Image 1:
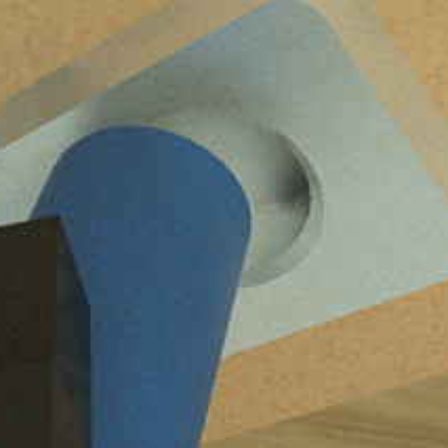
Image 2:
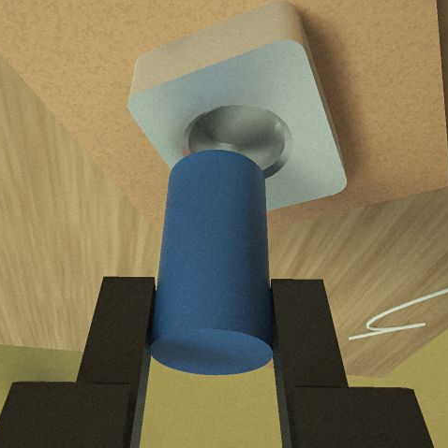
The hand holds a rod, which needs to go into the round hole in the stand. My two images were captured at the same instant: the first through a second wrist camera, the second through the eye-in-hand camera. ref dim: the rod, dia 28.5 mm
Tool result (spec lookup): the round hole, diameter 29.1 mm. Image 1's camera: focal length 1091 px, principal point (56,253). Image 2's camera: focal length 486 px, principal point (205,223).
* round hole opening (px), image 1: (206,204)
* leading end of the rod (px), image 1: (146,214)
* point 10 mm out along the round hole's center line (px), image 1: (194,248)
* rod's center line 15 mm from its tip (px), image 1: (120,286)
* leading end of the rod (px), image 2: (216,183)
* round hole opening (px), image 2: (236,148)
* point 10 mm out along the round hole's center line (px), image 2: (237,172)
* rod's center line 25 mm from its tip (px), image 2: (214,255)
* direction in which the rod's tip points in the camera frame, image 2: [0.04, -0.81, 0.59]
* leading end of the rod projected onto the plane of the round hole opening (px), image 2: (217,161)
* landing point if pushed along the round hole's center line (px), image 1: (159,173)
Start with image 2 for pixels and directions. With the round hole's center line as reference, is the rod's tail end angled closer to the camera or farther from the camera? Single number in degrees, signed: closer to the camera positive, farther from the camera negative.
-1
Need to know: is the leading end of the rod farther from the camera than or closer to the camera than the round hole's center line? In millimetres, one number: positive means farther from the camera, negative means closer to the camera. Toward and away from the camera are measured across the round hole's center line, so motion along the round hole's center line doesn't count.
5.5
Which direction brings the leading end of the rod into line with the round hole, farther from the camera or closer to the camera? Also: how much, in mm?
5.5 mm closer
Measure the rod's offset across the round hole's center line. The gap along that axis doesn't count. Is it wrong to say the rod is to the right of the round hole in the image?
Yes
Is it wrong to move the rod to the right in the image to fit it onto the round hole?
No
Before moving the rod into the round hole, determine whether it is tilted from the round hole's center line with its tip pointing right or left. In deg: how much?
1° right
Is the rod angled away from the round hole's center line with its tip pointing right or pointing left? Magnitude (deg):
1° right
